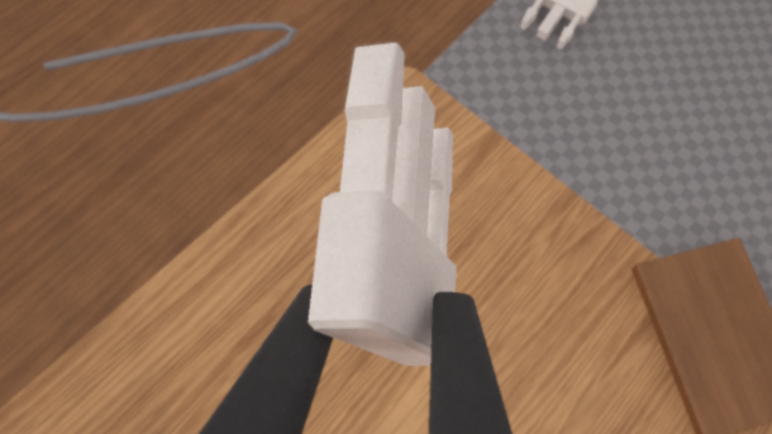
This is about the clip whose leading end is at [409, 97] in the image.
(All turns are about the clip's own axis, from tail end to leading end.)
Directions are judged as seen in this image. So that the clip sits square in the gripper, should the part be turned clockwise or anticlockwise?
clockwise
